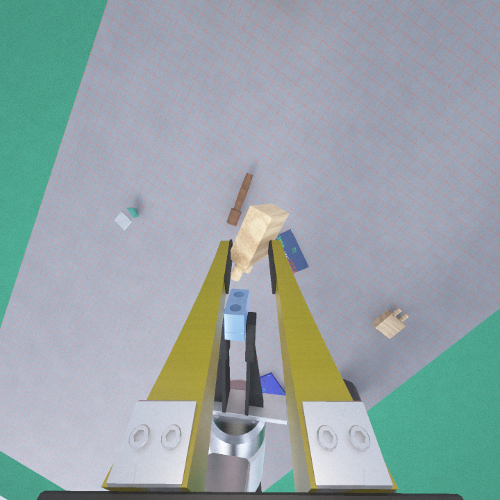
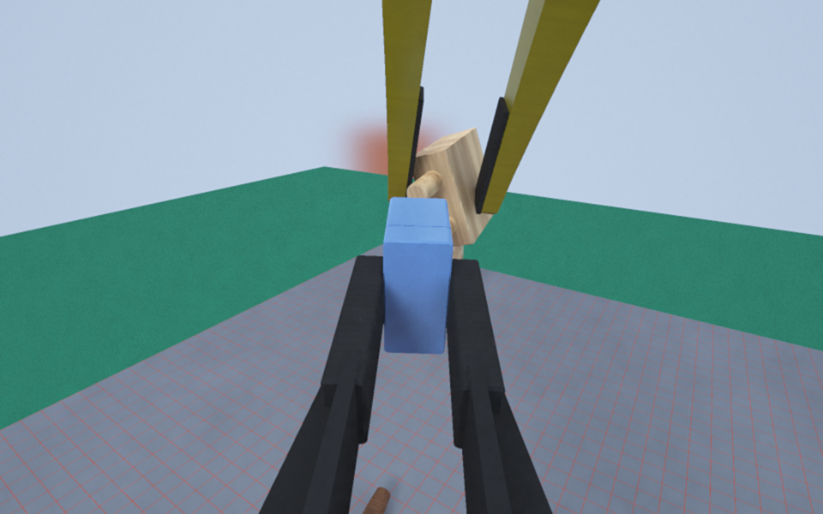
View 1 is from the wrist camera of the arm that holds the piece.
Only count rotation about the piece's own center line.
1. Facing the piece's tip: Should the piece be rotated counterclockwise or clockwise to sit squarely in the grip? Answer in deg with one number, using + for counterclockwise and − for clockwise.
-28
